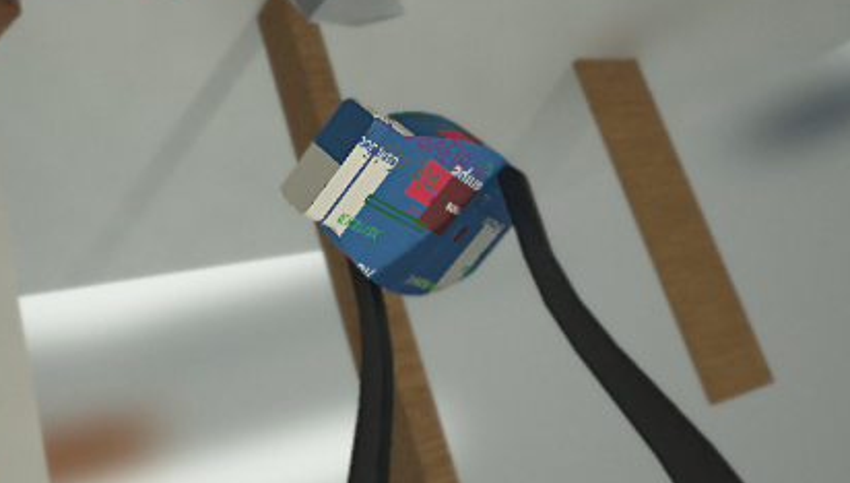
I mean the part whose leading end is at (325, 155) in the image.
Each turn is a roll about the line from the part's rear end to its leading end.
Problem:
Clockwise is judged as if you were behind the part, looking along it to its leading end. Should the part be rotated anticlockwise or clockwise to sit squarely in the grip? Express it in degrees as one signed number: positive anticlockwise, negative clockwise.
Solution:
32
